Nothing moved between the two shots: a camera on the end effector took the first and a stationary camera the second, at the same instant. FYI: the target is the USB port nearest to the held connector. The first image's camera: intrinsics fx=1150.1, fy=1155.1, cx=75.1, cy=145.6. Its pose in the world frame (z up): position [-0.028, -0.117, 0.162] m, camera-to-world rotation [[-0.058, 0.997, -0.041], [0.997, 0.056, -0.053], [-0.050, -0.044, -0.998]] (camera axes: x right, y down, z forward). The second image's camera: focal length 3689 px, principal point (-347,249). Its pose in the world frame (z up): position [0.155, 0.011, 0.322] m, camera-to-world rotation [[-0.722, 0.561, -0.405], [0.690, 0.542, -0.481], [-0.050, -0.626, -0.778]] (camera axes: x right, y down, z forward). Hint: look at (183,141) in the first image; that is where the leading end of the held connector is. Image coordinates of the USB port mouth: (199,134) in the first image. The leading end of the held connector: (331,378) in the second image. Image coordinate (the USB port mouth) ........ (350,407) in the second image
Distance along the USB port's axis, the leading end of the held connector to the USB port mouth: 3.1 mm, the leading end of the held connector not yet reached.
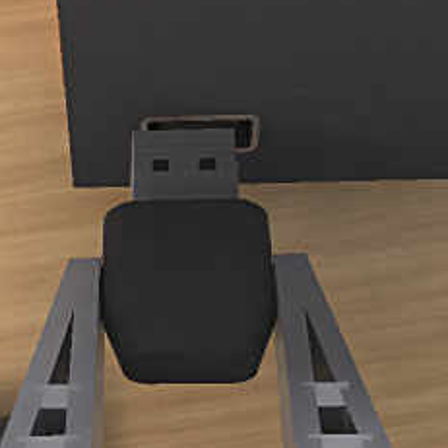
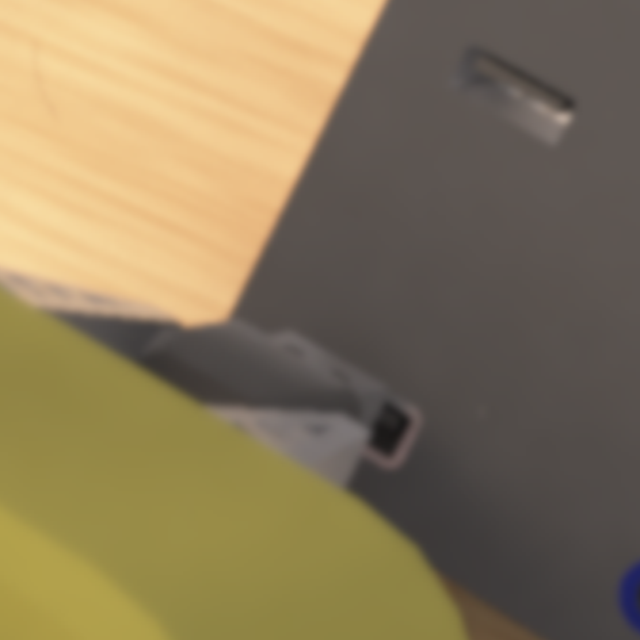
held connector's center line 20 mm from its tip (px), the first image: (187,280)
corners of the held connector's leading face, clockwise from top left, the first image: (131,129), (234,126), (234,152), (133,155)
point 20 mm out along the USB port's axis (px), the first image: (210,270)
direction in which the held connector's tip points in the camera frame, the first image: [0.04, -0.74, 0.67]
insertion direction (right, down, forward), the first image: [0.01, -0.75, 0.67]
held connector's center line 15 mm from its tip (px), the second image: (266,391)
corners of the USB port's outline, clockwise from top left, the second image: (309,352), (415,417), (392,462), (287,396)
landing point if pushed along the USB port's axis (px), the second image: (343,375)
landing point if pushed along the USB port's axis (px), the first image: (181,121)

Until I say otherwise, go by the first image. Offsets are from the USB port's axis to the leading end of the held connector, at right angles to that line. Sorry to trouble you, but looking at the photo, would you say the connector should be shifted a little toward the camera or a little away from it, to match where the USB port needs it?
away

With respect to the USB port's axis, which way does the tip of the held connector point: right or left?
right

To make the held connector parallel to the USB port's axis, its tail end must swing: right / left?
right
